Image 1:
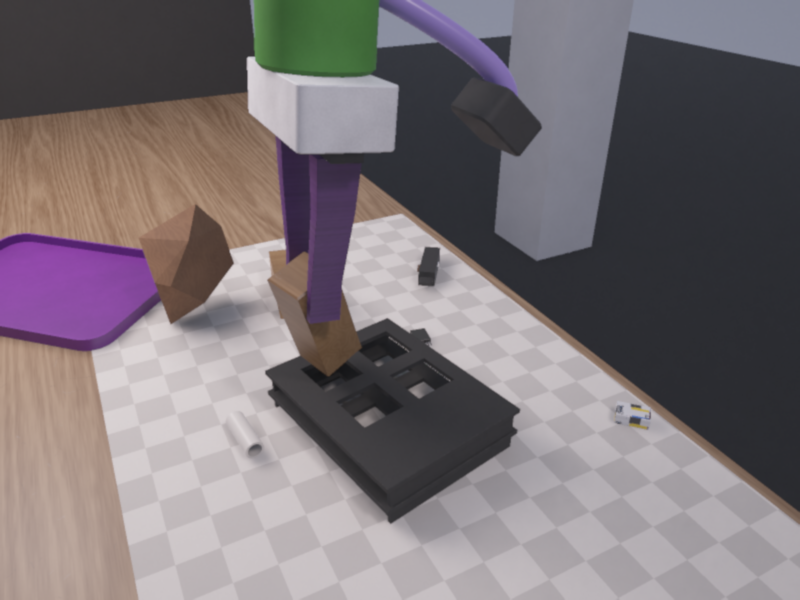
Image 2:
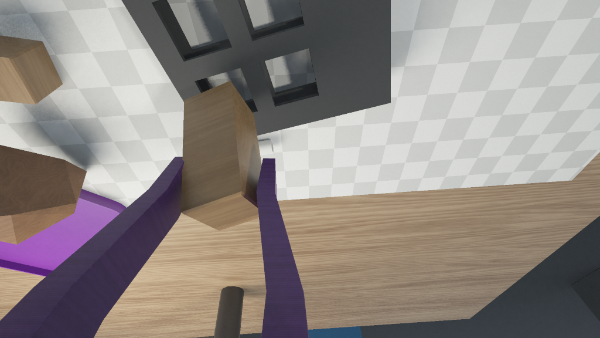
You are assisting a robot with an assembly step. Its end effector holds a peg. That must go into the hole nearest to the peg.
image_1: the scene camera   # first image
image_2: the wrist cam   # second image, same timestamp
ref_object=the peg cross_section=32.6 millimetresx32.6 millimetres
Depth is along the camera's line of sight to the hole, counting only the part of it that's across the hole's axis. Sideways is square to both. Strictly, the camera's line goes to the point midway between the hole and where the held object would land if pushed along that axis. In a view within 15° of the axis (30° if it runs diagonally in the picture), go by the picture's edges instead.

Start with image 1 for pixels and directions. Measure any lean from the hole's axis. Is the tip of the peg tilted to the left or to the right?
The tip is tilted to the right.
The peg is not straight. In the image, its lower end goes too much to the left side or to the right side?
right
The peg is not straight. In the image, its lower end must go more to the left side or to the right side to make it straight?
left
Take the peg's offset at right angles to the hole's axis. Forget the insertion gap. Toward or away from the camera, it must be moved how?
Toward the camera
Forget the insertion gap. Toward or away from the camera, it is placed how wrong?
Too far away from the camera
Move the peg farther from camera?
No
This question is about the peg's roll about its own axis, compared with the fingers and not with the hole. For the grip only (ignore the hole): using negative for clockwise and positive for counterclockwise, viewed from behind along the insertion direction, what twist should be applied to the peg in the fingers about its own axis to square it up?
-18°
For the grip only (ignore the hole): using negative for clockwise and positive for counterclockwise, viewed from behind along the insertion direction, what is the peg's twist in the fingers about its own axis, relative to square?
18°
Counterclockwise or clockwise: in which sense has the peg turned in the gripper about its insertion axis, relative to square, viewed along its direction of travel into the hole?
Counterclockwise
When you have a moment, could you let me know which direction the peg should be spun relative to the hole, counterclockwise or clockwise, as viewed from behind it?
Clockwise
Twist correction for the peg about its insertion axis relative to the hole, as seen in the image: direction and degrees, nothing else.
clockwise 6°
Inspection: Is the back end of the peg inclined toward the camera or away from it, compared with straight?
The back end is inclined 13° toward the camera.
